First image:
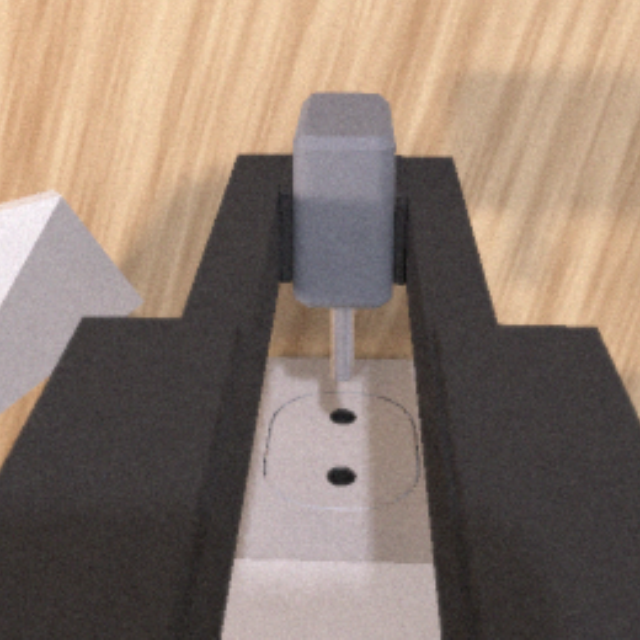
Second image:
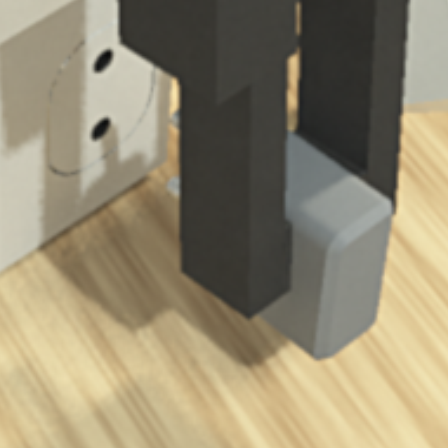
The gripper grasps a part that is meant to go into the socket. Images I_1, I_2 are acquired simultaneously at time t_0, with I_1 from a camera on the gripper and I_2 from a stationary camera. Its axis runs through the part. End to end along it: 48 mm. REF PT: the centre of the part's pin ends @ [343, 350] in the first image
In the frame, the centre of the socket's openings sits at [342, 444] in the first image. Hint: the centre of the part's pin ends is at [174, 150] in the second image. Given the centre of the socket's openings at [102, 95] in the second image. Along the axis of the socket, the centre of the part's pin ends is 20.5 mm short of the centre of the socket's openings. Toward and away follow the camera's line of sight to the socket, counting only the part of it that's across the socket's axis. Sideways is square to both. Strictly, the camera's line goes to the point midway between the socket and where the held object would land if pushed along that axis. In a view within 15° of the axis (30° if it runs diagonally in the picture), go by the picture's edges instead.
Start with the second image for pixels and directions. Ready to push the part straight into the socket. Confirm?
Yes. It's lined up and straight, so push it straight in.
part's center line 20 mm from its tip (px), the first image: [344, 253]
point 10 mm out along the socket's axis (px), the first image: [342, 399]
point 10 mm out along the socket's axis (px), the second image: [136, 121]
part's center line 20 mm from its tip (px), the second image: [248, 205]
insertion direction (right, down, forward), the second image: [-0.63, -0.49, 0.60]
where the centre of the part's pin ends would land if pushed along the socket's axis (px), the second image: [102, 95]
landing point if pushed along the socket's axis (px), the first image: [342, 444]
